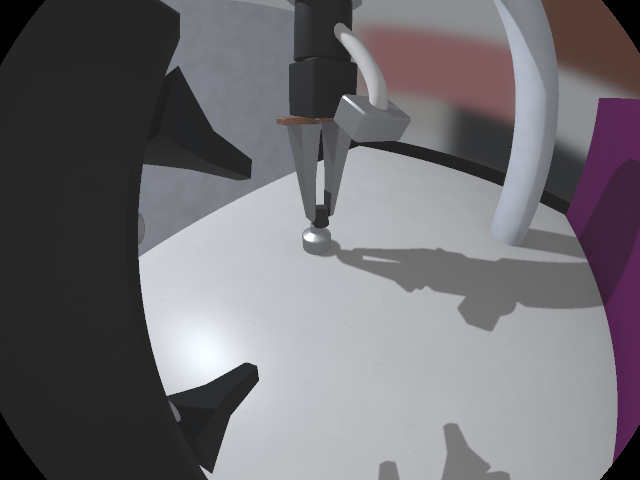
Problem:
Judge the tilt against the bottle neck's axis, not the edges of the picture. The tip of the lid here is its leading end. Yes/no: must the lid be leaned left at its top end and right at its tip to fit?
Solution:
no
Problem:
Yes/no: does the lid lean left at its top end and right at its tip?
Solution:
yes
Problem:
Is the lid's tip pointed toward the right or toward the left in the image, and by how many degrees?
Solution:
Toward the right, 6°
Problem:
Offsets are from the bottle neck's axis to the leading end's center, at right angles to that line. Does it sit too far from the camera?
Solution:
No.
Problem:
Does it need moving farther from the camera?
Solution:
Yes.
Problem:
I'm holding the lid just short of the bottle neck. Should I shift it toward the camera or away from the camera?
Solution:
I should shift it away from the camera.
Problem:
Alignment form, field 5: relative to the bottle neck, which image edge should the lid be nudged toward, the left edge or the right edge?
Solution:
Left edge
